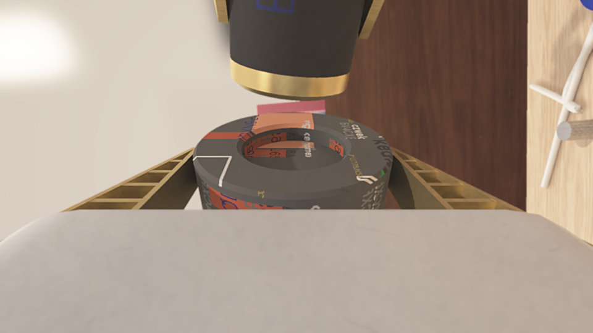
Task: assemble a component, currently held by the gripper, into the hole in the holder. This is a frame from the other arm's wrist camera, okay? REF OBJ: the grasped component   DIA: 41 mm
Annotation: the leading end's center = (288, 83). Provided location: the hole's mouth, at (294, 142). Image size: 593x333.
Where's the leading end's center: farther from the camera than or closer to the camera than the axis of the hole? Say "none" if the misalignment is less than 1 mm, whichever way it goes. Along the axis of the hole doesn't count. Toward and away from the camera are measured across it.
closer
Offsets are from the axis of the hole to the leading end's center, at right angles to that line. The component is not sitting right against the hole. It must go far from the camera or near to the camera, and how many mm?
Far from the camera, by 1.8 mm.
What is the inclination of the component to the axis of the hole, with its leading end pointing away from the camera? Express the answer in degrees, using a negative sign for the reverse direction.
3
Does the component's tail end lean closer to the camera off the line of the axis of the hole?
yes
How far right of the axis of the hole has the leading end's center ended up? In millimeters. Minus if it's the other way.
-1.9
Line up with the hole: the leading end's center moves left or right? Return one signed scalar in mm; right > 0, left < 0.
1.9
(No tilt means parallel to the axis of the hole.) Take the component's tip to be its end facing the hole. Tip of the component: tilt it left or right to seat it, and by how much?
Right by 6°
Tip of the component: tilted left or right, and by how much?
Left by 6°
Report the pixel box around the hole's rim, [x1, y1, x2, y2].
[240, 124, 347, 167]
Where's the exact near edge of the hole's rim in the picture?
(294, 168)
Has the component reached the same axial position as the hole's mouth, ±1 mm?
no
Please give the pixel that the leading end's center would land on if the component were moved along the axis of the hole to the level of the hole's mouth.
(289, 144)
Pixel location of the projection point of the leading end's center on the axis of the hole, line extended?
(294, 82)
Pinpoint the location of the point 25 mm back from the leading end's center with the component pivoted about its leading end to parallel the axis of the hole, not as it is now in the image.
(288, 2)
